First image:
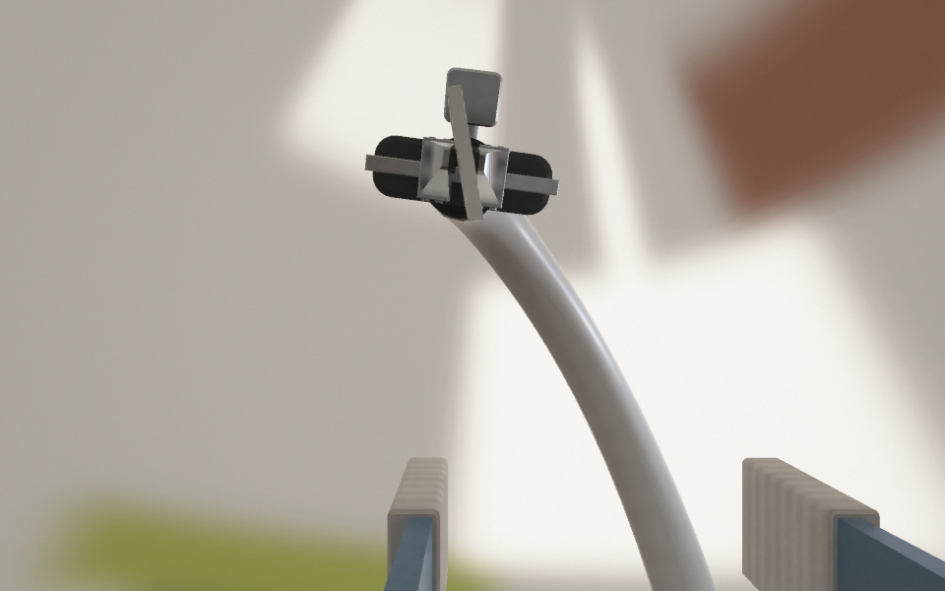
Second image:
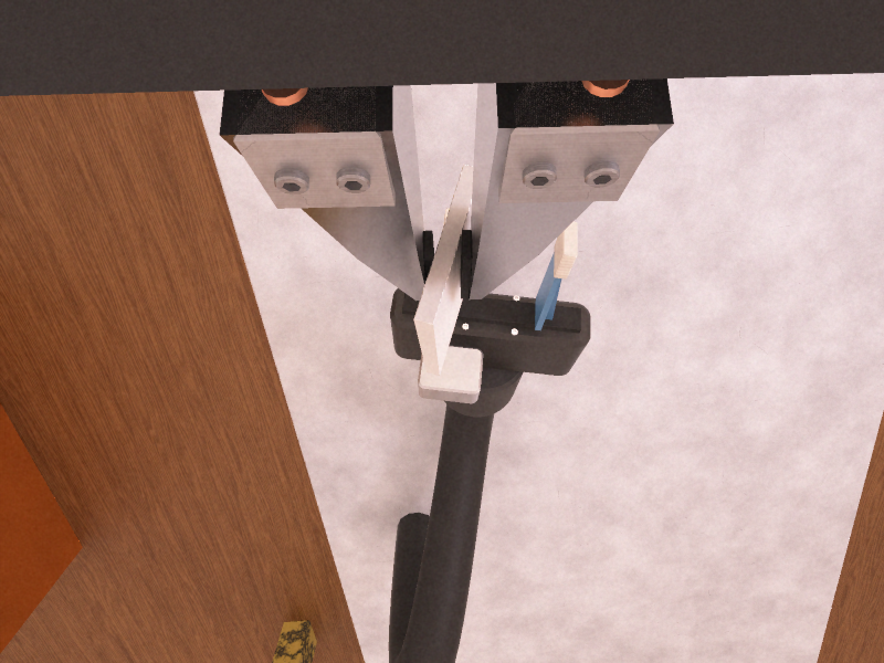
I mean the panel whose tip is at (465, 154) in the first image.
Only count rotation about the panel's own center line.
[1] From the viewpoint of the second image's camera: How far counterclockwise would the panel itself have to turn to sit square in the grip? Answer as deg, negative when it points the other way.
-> +17

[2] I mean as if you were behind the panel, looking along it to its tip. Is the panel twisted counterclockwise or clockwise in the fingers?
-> Clockwise

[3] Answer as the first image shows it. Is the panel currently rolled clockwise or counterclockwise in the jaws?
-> Counterclockwise
